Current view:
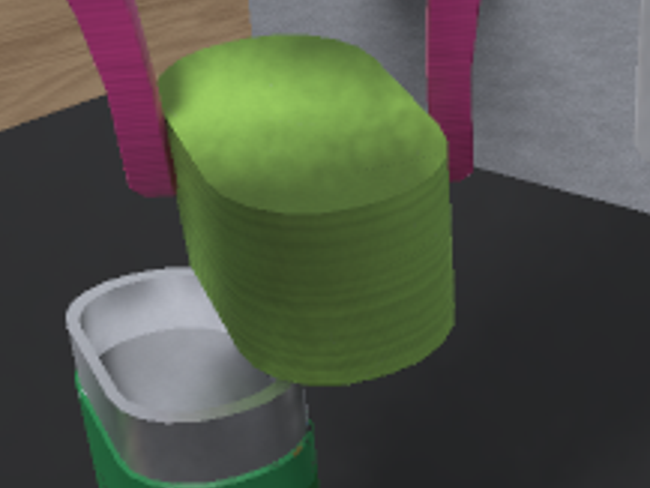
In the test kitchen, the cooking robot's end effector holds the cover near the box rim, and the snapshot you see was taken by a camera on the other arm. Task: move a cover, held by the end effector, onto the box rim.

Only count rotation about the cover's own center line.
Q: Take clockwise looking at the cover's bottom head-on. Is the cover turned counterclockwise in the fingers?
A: No

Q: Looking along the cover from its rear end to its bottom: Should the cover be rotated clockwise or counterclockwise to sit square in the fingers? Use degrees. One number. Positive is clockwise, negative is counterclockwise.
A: +21
